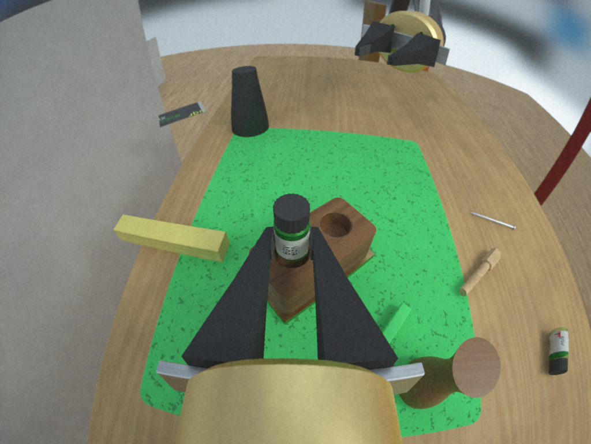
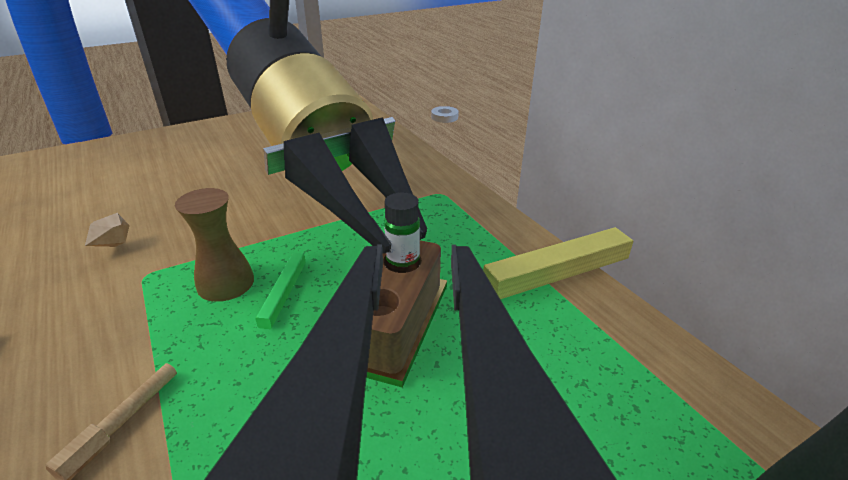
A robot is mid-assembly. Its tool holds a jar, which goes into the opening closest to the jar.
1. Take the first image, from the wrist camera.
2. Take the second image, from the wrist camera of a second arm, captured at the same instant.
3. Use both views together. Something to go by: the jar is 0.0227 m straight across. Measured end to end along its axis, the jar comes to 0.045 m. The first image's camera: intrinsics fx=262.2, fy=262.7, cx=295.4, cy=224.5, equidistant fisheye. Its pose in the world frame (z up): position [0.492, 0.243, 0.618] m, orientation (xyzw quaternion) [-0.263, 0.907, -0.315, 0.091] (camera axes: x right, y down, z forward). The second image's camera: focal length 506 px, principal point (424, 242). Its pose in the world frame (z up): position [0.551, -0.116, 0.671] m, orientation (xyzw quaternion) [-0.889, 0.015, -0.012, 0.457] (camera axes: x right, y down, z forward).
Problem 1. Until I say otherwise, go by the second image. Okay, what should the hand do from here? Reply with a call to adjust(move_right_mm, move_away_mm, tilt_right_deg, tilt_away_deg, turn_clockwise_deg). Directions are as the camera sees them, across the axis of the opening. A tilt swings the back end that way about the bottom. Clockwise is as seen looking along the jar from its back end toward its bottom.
adjust(-0.3, 0.7, 0, 0, 0)

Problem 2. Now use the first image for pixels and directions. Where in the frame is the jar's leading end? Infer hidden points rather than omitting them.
(292, 249)

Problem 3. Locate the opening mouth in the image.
(292, 252)

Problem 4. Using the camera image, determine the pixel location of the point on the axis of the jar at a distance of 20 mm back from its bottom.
(292, 232)

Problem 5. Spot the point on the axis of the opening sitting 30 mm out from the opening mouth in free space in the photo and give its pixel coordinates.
(291, 226)

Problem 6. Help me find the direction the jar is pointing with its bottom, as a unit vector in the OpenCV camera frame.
[0.00, 0.62, 0.79]

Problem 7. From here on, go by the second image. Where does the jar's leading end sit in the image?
(402, 258)

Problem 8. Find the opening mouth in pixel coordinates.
(402, 260)

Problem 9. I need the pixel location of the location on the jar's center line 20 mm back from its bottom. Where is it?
(402, 234)

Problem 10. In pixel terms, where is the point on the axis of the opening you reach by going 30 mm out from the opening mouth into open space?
(401, 224)

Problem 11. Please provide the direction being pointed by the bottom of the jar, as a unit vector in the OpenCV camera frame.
[-0.01, 0.81, 0.58]

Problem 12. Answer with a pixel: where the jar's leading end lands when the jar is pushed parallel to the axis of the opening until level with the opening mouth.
(402, 261)

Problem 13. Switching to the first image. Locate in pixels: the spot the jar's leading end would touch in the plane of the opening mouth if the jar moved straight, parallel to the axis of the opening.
(292, 251)

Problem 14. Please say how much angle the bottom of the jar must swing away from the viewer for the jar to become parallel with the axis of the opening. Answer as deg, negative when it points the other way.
0
